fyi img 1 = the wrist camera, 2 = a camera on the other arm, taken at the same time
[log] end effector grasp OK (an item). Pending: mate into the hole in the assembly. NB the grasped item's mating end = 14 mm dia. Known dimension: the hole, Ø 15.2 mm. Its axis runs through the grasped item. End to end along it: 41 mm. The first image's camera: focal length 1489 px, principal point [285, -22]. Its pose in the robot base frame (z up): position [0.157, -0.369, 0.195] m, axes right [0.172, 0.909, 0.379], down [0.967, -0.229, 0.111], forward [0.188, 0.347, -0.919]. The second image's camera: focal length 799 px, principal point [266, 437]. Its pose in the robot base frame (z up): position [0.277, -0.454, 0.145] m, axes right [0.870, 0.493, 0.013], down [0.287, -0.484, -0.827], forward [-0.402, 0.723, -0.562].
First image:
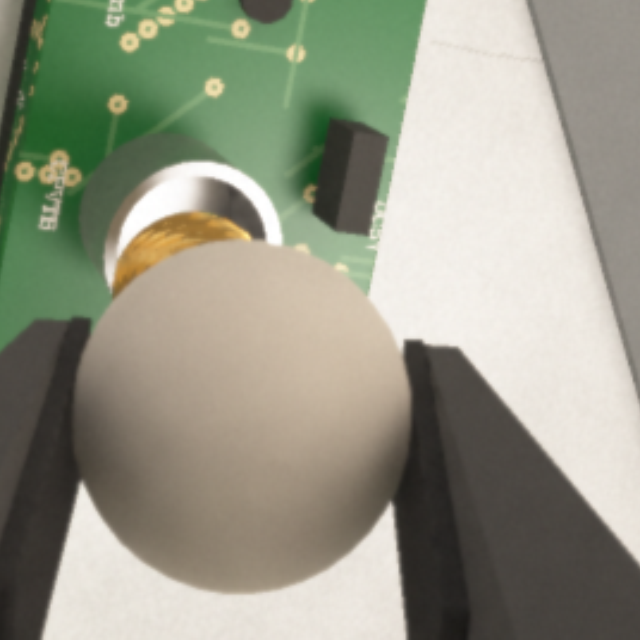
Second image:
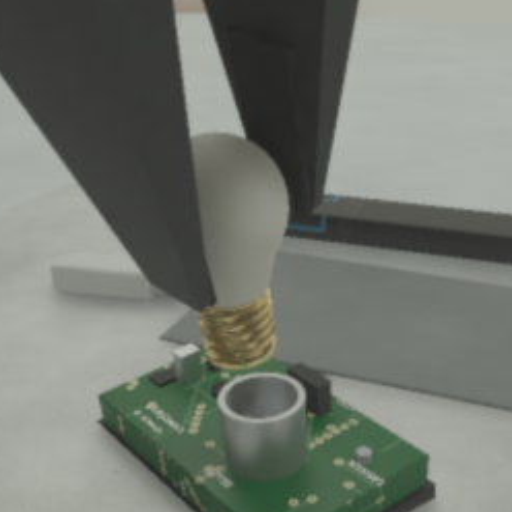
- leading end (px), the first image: [187, 283]
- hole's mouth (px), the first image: [194, 251]
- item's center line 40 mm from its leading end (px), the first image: [271, 478]
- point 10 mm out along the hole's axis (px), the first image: [219, 280]
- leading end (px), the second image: [241, 349]
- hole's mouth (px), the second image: [261, 396]
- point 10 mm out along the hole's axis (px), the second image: [258, 354]
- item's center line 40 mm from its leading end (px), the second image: [206, 144]
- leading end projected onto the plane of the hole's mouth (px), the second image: [246, 403]
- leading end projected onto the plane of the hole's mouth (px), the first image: [157, 245]
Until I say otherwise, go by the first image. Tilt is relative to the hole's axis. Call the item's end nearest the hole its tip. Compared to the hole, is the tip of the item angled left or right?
Right.
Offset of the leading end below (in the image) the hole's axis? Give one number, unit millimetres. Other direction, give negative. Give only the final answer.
-0.9
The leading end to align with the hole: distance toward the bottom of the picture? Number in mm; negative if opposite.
0.9
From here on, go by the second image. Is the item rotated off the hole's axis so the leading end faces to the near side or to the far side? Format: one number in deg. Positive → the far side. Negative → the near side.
5
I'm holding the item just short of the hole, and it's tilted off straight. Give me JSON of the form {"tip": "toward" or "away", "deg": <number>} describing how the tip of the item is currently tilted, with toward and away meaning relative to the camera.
{"tip": "away", "deg": 5}
